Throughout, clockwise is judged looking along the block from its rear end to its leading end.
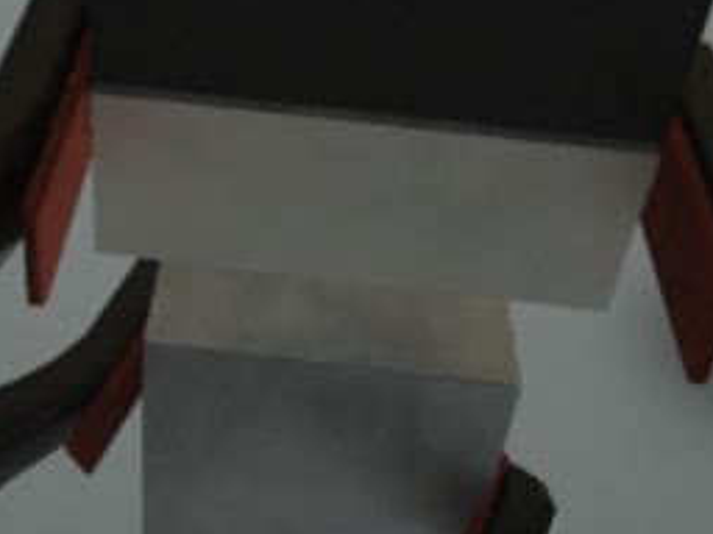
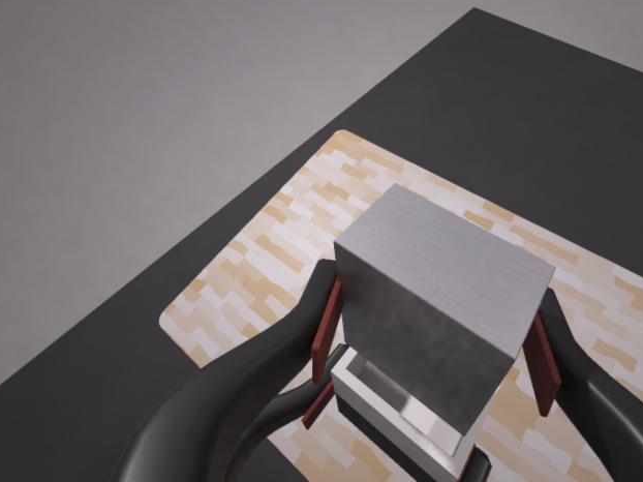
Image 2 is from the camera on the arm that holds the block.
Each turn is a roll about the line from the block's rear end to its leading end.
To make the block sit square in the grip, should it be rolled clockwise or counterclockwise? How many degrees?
28.6° counterclockwise

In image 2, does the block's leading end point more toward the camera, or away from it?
Away
